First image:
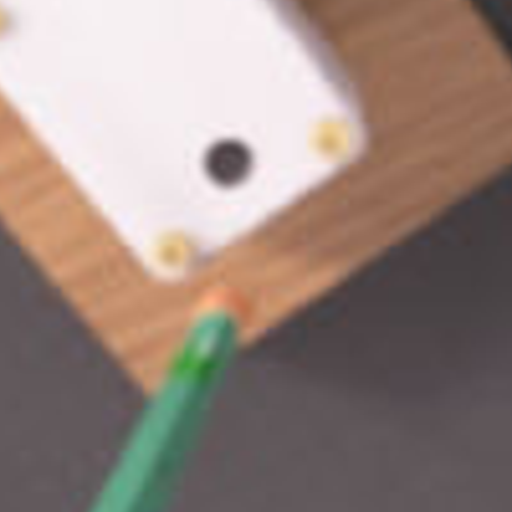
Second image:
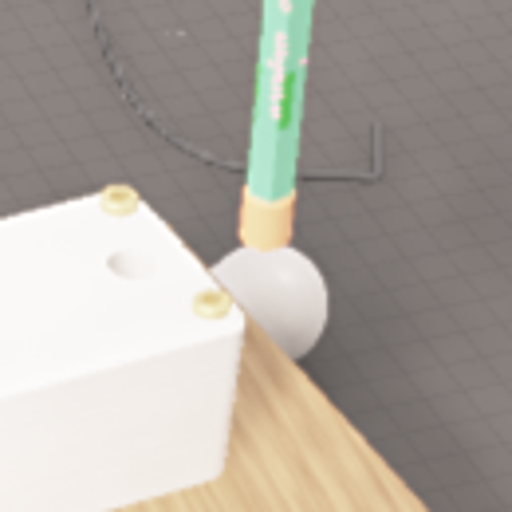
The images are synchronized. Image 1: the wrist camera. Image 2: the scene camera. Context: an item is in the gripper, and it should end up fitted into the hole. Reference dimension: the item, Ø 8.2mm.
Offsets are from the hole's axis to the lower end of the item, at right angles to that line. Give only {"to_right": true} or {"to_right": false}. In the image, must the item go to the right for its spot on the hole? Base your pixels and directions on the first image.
{"to_right": false}
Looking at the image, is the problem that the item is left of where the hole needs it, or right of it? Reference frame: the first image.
It's right of it.
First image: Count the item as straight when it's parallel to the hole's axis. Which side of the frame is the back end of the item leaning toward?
Left
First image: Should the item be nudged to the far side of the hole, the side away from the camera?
No
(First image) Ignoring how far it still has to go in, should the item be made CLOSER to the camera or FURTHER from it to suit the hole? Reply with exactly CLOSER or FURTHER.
CLOSER
